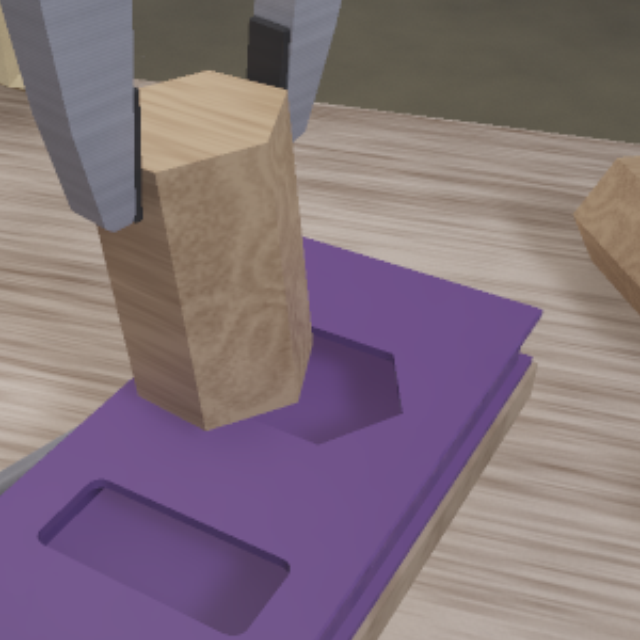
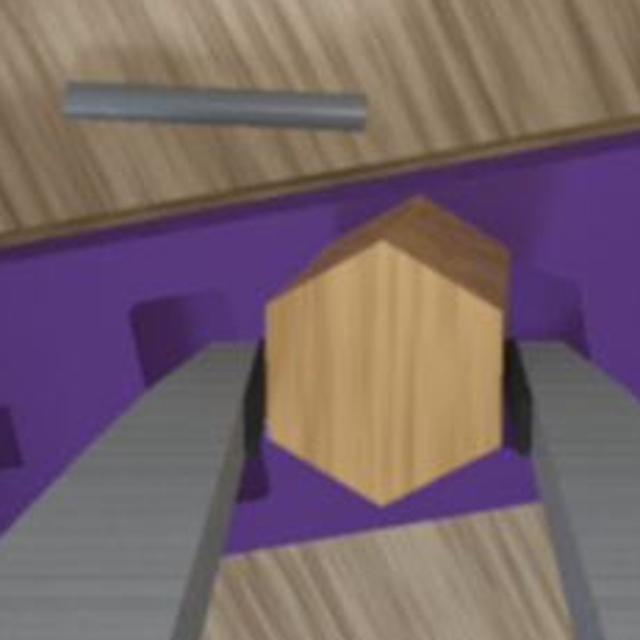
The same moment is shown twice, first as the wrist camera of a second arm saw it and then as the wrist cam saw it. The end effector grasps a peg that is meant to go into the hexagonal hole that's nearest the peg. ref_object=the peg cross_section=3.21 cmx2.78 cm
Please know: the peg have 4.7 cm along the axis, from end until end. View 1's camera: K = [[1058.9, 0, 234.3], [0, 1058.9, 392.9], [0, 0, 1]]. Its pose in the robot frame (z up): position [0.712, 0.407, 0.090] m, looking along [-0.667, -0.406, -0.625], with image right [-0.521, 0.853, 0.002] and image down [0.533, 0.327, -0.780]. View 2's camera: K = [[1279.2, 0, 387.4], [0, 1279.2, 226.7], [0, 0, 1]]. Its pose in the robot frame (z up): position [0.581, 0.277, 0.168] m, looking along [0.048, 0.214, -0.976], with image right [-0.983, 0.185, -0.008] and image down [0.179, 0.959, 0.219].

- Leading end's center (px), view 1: (226, 368)
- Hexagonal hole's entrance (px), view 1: (314, 381)
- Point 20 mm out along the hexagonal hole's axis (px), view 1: (320, 286)
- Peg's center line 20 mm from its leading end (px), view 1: (210, 272)
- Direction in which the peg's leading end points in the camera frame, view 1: [0.13, 0.76, 0.64]
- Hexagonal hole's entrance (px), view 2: (494, 350)
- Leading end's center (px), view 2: (418, 298)
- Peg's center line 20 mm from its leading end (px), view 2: (405, 326)
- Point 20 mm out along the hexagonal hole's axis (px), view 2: (504, 394)
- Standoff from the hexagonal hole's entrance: 4.6 mm
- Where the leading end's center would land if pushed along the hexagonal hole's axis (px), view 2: (417, 289)
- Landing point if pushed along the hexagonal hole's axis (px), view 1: (226, 389)
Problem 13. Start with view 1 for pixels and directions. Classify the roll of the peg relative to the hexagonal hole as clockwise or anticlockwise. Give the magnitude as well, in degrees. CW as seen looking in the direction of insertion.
11° clockwise
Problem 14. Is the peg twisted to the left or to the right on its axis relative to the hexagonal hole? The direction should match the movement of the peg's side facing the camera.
Left
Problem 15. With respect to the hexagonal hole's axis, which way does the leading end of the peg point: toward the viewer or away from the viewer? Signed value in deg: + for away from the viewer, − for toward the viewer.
2
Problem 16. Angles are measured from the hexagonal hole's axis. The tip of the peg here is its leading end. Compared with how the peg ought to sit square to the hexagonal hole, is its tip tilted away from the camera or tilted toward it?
Away from the camera
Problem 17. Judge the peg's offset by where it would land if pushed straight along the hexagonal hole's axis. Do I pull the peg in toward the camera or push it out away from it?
Push it out away from the camera, 3.1 mm.
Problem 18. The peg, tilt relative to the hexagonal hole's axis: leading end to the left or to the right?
Right
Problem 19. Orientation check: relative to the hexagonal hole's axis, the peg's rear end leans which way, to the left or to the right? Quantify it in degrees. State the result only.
7° left
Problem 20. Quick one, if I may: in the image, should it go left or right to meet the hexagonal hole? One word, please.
right
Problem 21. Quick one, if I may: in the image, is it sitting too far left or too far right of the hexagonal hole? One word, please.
left
